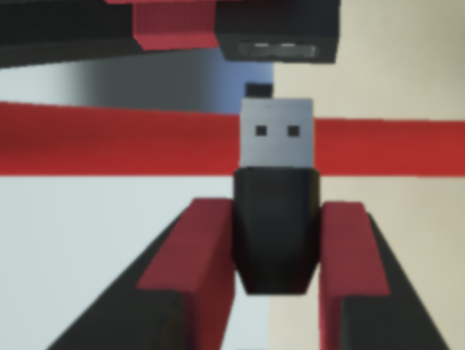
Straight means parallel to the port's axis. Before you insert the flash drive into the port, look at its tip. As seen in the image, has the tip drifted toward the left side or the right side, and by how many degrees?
The left side, 2 degrees
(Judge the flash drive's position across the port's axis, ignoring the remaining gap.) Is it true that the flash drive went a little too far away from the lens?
No
